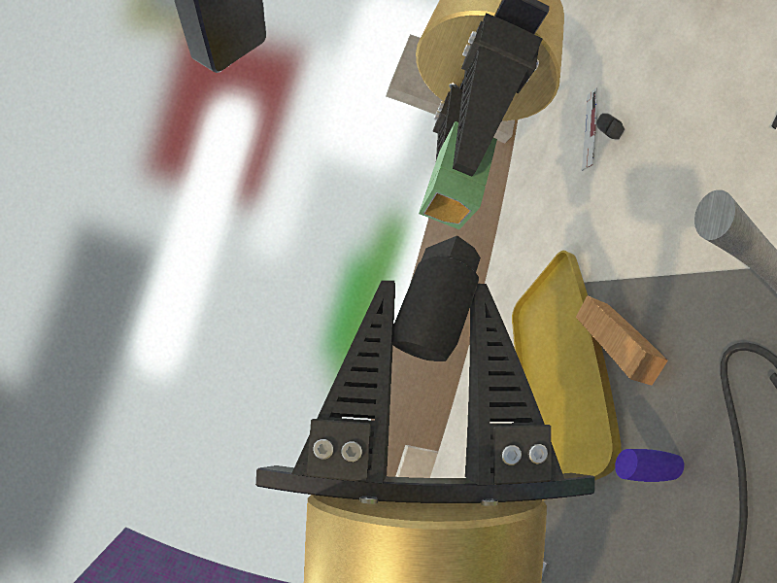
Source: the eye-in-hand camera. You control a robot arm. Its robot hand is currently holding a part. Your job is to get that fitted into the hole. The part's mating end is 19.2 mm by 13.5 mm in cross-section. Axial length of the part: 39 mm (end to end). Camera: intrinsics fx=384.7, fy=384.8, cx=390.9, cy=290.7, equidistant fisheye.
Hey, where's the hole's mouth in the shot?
(447, 210)
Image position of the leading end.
(455, 251)
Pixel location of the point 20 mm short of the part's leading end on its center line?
(437, 301)
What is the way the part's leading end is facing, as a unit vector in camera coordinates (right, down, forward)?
[0.37, -0.88, 0.32]
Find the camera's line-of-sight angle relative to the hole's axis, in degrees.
63
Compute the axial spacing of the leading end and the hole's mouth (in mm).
17
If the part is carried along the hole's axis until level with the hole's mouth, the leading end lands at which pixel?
(466, 210)
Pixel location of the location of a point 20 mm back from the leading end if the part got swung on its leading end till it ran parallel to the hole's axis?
(439, 303)
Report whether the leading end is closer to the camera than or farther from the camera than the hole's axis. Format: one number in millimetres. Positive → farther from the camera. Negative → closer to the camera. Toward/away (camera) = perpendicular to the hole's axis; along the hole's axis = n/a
-4
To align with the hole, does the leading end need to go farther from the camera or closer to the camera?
farther
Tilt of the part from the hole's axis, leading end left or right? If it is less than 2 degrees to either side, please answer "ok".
right
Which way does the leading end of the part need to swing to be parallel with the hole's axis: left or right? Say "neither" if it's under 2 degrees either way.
left
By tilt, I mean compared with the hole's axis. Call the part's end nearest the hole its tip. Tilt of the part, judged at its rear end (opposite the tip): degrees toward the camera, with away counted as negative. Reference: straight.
5°
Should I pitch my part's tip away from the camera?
No.
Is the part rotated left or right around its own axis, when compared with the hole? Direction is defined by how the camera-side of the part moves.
right
